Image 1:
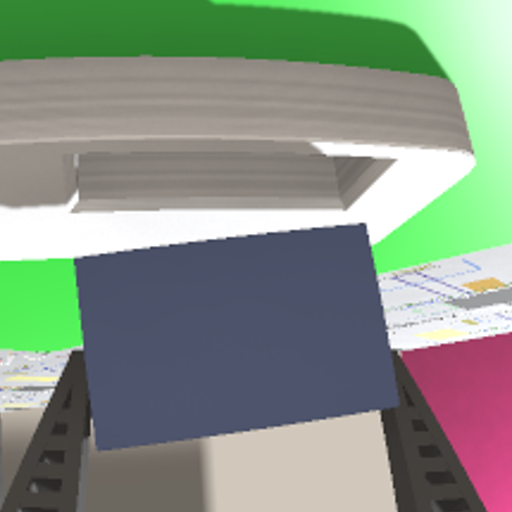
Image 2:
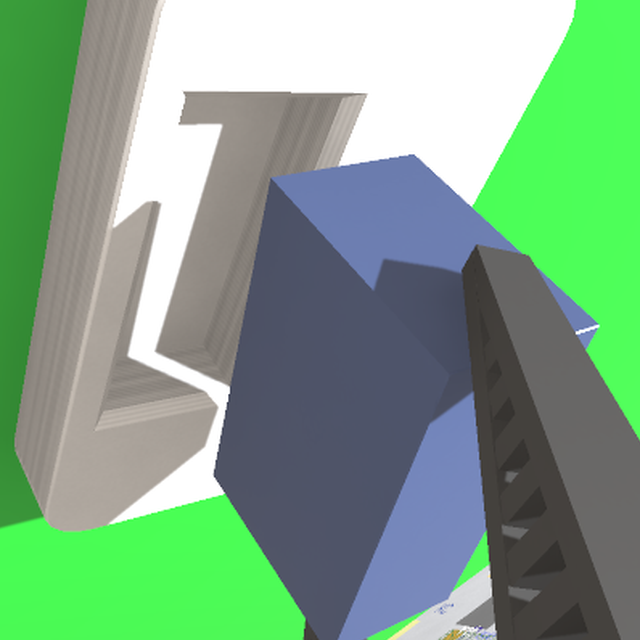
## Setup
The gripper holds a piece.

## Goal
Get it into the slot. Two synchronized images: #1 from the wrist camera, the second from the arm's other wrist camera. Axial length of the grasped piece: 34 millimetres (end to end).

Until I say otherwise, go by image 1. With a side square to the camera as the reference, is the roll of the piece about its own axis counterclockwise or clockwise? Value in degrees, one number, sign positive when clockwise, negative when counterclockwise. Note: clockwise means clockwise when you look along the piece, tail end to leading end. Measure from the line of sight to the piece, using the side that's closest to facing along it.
7
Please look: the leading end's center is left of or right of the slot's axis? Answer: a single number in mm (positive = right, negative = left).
-2
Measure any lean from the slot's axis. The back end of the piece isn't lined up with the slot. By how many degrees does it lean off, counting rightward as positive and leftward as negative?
+4°
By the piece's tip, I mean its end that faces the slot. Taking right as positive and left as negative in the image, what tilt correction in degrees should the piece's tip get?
4°
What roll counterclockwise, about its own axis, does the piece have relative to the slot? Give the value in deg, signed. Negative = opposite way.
6
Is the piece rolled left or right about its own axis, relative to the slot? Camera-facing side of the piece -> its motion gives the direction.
Left
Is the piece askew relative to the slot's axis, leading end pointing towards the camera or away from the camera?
Towards
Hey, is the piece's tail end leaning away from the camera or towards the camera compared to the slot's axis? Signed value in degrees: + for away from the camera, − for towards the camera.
2
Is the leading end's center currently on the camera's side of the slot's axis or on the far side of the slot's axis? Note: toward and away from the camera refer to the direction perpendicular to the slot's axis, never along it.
Far side
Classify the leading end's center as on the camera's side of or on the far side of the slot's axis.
Far side
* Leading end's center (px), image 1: x=219, y=253
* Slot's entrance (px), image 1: x=225, y=183
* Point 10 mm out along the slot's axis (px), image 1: x=230, y=233
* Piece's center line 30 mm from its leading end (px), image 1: x=242, y=406
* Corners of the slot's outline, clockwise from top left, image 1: x=74, y=159, x=384, y=162, x=341, y=206, x=78, y=209
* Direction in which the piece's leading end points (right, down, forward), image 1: [-0.13, -0.98, 0.14]
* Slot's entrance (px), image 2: x=217, y=278
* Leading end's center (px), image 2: x=302, y=330
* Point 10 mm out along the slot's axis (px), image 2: x=249, y=327
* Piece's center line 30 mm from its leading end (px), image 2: x=427, y=484
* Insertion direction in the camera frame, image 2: [-0.48, -0.73, 0.49]
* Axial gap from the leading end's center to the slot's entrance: 11 mm
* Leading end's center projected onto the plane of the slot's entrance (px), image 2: x=264, y=276
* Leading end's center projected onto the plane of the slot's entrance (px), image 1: x=214, y=200
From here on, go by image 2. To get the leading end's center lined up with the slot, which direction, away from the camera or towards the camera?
Towards
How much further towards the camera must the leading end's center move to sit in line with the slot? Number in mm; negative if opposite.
6
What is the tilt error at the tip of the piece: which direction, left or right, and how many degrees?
Left, 3°
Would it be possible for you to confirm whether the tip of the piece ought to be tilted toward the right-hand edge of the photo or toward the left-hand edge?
It ought to be tilted toward the right-hand edge.
